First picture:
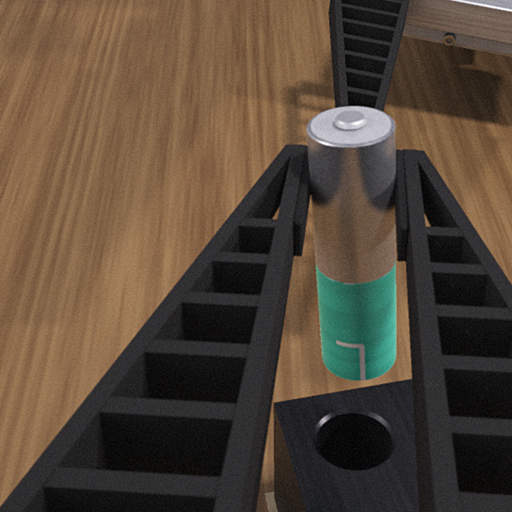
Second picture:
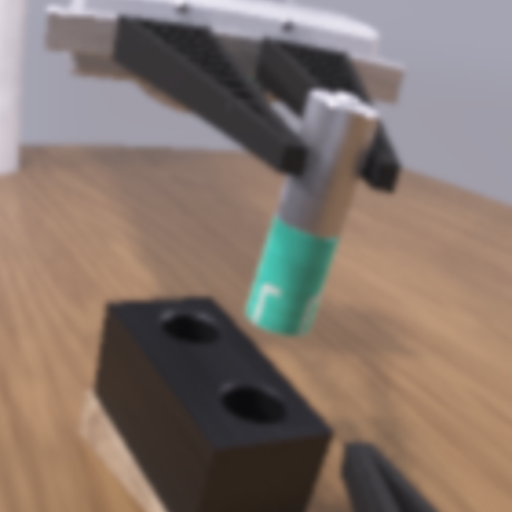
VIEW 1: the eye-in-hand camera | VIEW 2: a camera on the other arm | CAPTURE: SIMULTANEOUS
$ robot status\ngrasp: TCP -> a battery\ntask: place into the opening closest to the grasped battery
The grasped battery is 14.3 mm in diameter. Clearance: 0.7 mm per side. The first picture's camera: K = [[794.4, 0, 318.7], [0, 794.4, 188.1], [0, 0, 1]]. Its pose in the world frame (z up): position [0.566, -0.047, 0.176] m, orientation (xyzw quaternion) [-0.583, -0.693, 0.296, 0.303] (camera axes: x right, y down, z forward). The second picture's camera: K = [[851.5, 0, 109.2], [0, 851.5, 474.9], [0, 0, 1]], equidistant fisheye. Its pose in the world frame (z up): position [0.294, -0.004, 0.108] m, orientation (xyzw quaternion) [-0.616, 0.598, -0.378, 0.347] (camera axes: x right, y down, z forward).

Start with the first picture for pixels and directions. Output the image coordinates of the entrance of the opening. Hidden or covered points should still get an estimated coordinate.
(354, 438)
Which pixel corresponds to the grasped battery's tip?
(359, 355)
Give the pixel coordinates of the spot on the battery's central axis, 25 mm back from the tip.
(355, 250)
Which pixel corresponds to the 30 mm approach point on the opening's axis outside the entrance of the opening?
(360, 321)
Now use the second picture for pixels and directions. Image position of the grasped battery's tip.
(277, 322)
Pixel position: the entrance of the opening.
(254, 402)
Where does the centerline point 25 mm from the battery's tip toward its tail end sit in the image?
(310, 216)
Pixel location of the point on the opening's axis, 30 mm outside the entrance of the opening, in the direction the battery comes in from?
(285, 287)
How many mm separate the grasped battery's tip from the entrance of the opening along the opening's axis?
21.6 mm
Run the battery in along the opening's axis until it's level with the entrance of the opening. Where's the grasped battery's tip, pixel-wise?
(255, 403)
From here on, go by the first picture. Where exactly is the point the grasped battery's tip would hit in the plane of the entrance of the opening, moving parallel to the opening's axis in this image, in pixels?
(354, 437)
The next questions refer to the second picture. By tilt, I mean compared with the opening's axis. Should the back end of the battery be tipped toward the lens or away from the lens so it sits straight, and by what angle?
Toward the lens, 4.6°
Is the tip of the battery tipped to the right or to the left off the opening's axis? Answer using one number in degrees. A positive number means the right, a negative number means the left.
-2.6
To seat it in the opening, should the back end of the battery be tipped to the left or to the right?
left
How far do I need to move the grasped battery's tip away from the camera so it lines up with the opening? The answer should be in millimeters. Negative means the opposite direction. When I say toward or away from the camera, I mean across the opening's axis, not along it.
0.2
